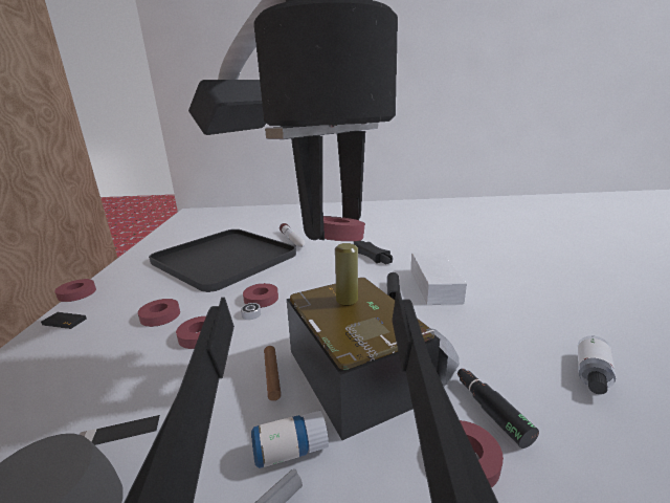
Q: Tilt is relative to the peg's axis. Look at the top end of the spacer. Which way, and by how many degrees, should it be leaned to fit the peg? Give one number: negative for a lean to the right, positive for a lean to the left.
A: +7°

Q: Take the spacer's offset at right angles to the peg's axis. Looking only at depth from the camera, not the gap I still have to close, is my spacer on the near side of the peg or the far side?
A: It's on the near side.

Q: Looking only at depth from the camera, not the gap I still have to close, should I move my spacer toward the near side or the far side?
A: Toward the far side.

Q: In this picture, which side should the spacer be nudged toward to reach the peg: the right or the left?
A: It should be nudged toward the right.

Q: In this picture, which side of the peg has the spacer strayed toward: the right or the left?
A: It has strayed toward the left.

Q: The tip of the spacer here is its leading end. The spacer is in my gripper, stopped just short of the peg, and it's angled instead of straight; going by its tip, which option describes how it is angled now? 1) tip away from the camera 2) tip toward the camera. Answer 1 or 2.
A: 2
